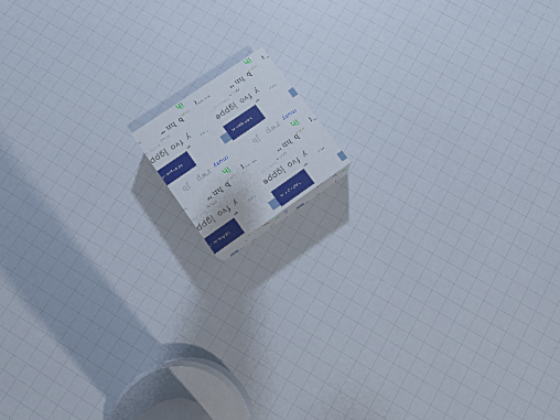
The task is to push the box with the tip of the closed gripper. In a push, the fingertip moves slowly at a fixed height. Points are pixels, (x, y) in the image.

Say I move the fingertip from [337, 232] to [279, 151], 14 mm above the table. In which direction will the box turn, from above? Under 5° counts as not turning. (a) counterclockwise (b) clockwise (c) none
a

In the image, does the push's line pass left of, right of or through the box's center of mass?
Right of it

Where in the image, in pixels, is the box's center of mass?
[243, 154]
